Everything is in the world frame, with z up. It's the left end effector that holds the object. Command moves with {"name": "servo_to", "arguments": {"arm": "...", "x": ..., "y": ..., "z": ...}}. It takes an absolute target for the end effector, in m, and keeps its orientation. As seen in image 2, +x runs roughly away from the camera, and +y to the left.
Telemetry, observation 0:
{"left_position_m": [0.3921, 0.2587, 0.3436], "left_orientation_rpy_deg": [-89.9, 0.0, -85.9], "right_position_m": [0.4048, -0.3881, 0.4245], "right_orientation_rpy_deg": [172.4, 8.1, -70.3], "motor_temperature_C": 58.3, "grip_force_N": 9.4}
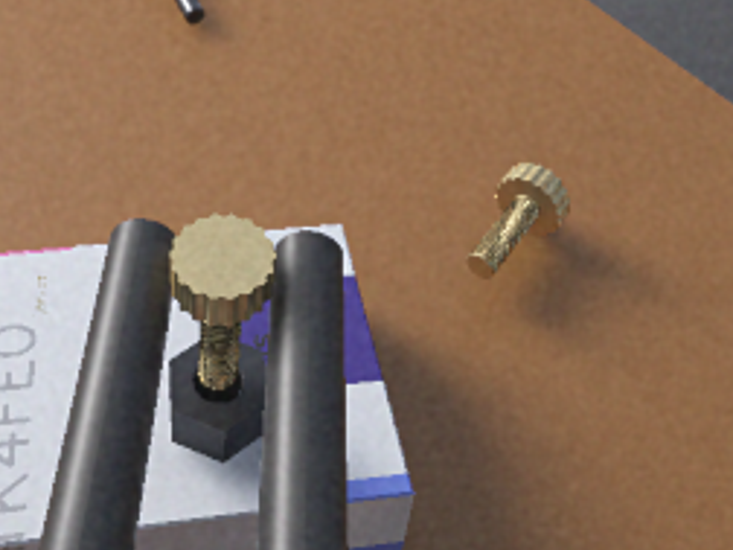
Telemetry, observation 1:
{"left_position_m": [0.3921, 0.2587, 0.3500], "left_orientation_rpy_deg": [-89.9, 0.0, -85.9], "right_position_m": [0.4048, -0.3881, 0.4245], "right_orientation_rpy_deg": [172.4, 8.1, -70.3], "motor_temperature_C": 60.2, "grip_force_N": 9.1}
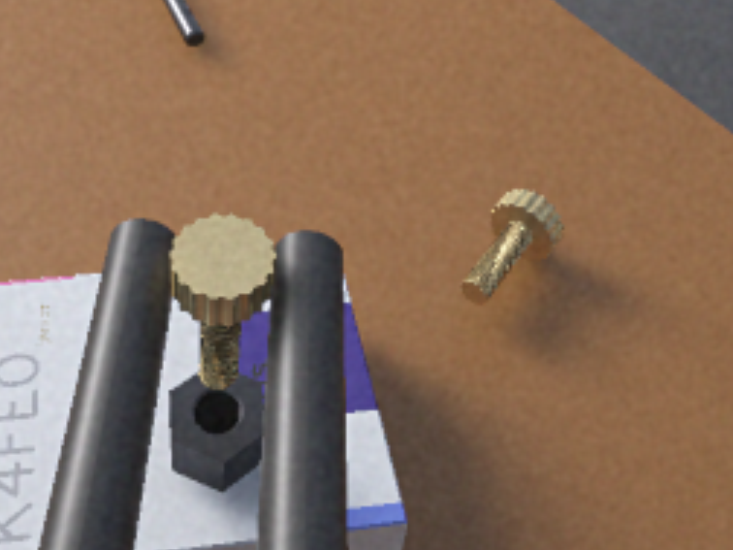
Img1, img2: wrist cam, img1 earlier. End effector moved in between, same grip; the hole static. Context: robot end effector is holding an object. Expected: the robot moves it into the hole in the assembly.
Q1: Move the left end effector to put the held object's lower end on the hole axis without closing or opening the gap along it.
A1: {"name": "servo_to", "arguments": {"arm": "left", "x": 0.3919, "y": 0.2586, "z": 0.3500}}
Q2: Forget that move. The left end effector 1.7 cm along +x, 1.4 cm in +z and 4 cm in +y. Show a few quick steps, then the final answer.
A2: Now at [0.3921, 0.2587, 0.3500]
Move by [0.0170, 0.0400, 0.0140]
x: 0.3921 + 0.0170 = 0.4091
y: 0.2587 + 0.0400 = 0.2987
z: 0.3500 + 0.0140 = 0.3640
So: {"name": "servo_to", "arguments": {"arm": "left", "x": 0.4091, "y": 0.2987, "z": 0.3640}}
